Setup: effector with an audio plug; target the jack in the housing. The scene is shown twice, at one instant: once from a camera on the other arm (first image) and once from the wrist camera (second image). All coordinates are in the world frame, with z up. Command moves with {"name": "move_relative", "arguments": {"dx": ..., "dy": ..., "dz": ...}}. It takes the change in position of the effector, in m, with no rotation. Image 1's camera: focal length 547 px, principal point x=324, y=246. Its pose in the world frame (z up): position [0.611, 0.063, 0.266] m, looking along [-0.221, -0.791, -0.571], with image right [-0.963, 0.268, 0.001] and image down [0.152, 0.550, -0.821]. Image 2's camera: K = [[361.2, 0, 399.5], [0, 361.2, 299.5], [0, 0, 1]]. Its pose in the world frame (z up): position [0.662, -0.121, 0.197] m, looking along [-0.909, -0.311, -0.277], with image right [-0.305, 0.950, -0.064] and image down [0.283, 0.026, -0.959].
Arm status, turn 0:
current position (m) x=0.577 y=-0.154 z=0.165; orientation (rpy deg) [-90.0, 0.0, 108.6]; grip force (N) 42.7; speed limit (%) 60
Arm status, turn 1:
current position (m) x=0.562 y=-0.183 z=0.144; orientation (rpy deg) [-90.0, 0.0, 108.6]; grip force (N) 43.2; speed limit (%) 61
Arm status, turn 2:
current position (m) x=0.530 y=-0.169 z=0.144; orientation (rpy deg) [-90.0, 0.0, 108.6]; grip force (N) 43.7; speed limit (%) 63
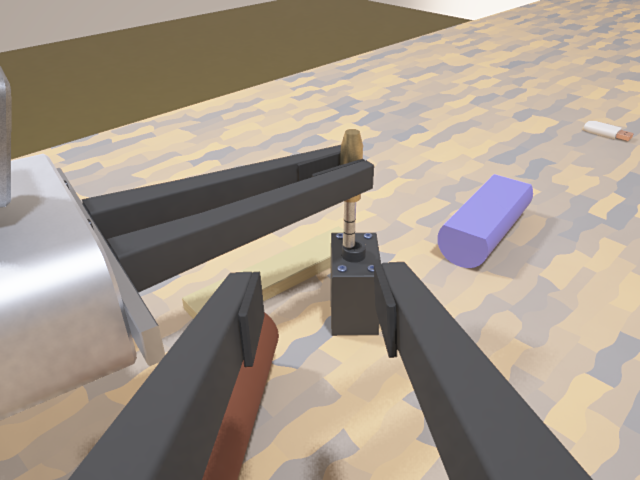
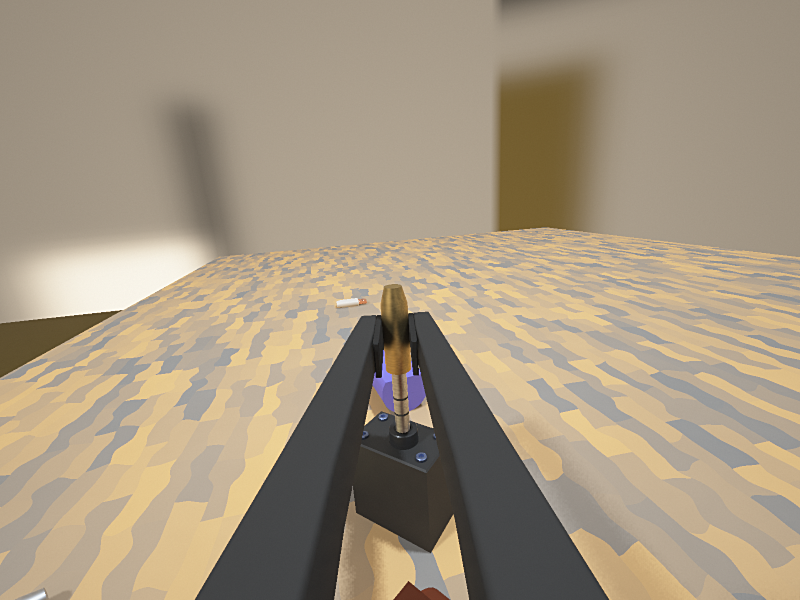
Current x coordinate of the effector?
0.530

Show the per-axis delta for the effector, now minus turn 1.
x=-0.032 y=0.014 z=0.000

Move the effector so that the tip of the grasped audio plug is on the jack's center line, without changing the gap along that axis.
{"name": "move_relative", "arguments": {"dx": -0.003, "dy": -0.001, "dz": 0.000}}

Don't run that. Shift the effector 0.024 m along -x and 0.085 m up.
{"name": "move_relative", "arguments": {"dx": -0.024, "dy": 0.000, "dz": 0.085}}
